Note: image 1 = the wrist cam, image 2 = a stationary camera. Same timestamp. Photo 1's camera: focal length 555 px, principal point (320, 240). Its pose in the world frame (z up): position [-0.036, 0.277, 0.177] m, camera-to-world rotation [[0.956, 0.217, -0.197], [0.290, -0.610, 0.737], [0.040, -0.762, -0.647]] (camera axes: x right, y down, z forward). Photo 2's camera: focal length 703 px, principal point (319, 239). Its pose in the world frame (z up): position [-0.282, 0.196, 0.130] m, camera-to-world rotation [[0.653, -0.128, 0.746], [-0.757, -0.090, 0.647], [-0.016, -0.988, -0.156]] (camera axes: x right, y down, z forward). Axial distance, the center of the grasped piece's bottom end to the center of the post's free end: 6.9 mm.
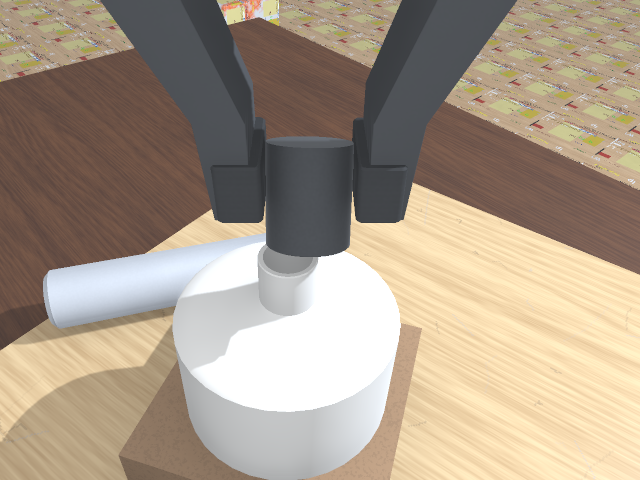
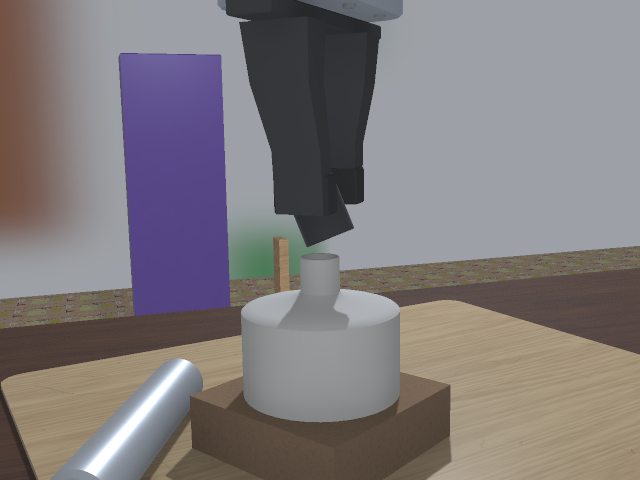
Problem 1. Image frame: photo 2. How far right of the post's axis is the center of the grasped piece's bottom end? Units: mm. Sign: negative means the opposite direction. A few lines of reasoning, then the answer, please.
Leading end at (330, 238), post at (319, 256)
Gap along the axis ≈ 6.9 mm
Pushed straight on, it lands at (330, 254)
Its miss has a component of 11.2 px right
Scale that way ≈ 2.47 px/mm
Offset = 11.2 / 2.47 = 4.5 mm
Answer: +4.5
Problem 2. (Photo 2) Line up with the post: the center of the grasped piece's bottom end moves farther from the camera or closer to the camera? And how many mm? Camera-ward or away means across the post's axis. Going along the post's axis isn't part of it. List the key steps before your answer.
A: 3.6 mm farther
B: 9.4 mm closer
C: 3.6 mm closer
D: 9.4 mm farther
Photo 2: leading end at (330, 238), post at (319, 256)
Photo 1: leading end at (307, 243), post at (287, 256)
Let g be the gap along the axis, d the offset away from photo 2's camera, and s the offset to the right in photo 2
s ≈ 4.5 mm
In photo 2 it looks 7.4 mm out along the axis: 0.98 g + 0.18 d = 7.4
In photo 1 it looks 5.0 mm across the axis (right is positive): 0.93 d + 0.36 s = 5.0
Solving: g = 6.9 mm, d = 3.6 mm
Answer: C
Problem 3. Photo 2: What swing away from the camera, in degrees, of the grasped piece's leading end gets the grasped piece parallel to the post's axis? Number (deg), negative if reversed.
+9
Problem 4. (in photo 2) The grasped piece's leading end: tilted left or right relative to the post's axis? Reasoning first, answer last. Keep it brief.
Leading end at (330, 238)
10 mm back along its center line: (321, 215)
If it were straight, that would be at (330, 213)
The difference has a component of 8.9 px left
At about 2.47 px/mm, that's 8.9 / 2.47 = 3.6 mm
Its top leans asin(3.6 / 10) = 21° that way, so its leading end points right
Answer: right
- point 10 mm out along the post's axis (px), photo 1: (288, 226)
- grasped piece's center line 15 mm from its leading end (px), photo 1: (309, 184)
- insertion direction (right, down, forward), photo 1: [-0.04, 0.76, 0.65]
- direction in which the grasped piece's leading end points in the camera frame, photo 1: [-0.03, 0.95, 0.30]
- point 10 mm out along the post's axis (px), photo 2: (319, 231)
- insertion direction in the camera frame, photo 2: [0.02, 0.99, 0.16]
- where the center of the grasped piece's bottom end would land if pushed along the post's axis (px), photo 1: (307, 264)
